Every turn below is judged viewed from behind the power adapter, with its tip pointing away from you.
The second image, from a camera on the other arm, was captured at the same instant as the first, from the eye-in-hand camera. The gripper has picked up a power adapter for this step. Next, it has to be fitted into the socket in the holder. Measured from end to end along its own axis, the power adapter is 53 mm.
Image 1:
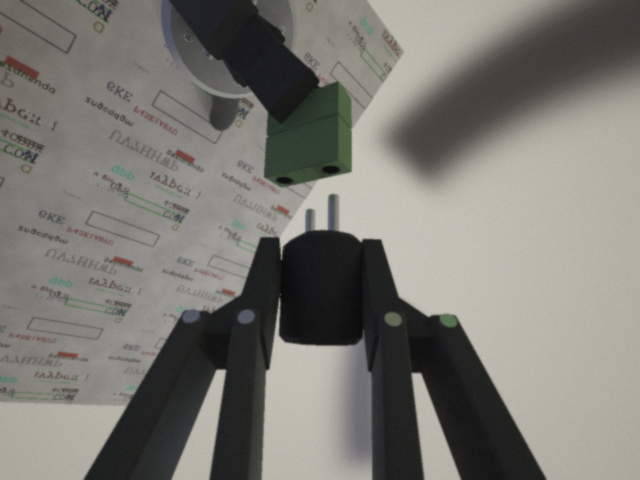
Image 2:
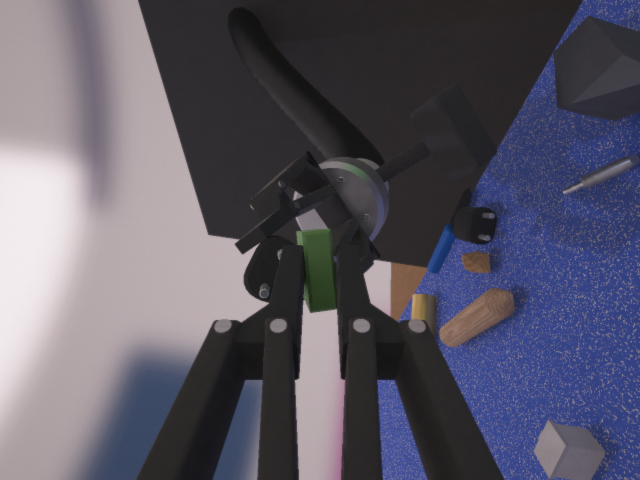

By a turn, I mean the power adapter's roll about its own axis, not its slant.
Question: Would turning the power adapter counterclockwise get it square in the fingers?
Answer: yes
